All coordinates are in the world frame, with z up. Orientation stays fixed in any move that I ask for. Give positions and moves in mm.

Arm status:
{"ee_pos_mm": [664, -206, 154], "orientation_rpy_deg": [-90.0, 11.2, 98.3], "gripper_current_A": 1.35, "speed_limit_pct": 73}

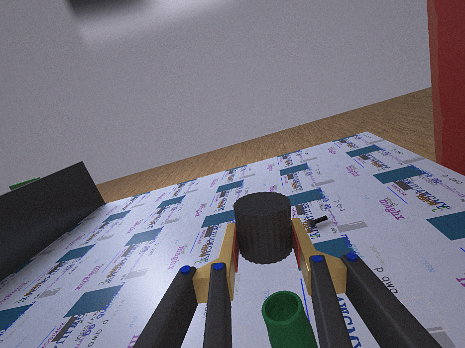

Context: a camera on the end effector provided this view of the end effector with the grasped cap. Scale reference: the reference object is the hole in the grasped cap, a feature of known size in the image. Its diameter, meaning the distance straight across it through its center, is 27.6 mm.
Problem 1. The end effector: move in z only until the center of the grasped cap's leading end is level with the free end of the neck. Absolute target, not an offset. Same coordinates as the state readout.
[664, -206, 111]
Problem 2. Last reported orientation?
[-90.0, 11.2, 98.3]
